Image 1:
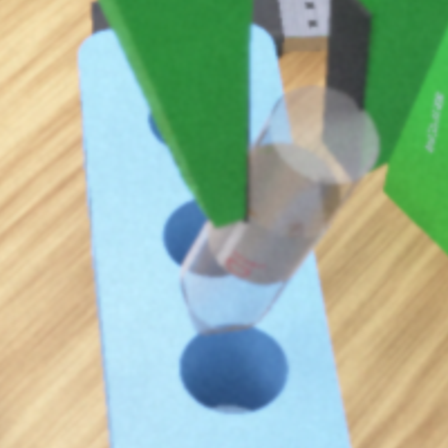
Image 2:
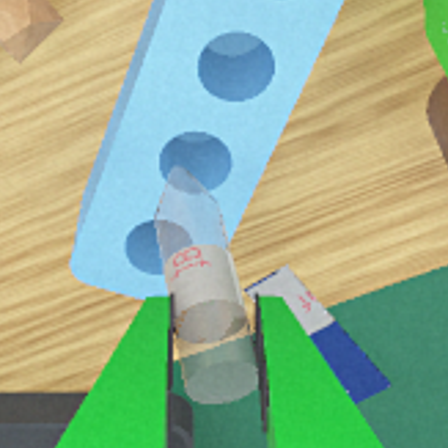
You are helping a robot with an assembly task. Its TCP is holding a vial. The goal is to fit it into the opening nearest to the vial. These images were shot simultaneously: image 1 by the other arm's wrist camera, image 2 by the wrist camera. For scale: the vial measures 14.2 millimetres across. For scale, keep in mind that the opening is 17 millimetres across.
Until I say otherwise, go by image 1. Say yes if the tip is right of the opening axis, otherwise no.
No
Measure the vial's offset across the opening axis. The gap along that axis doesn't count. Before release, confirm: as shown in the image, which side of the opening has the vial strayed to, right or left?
Left
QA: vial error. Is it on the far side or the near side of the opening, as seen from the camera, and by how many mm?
Far side, 1.3 mm
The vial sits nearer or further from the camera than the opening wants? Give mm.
Further, 1.3 mm.
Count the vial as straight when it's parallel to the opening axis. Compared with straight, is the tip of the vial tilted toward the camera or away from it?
The tip is tilted 8° away from the camera.
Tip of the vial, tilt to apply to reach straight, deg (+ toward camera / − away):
8°
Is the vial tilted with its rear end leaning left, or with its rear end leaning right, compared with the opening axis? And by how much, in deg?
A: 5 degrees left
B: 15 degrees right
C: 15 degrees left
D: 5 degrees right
B
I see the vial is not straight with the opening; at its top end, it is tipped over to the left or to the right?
It is tipped to the right.
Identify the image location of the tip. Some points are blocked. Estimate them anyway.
[202, 324]
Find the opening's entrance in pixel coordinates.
[233, 368]
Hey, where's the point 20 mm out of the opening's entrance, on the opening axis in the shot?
[238, 290]
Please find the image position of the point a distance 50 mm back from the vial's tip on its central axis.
[314, 150]
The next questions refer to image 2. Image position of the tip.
[178, 171]
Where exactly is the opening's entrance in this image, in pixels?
[195, 163]
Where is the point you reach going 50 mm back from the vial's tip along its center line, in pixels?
[219, 365]
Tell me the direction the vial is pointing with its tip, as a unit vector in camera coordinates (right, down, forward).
[-0.17, -0.70, 0.69]
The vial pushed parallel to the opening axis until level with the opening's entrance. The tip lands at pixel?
[178, 149]
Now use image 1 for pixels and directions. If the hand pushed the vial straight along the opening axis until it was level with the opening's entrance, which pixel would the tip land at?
[201, 359]
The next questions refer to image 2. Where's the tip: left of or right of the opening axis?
Left
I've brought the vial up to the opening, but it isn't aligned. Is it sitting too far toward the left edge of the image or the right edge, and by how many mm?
The left edge, 3.9 mm
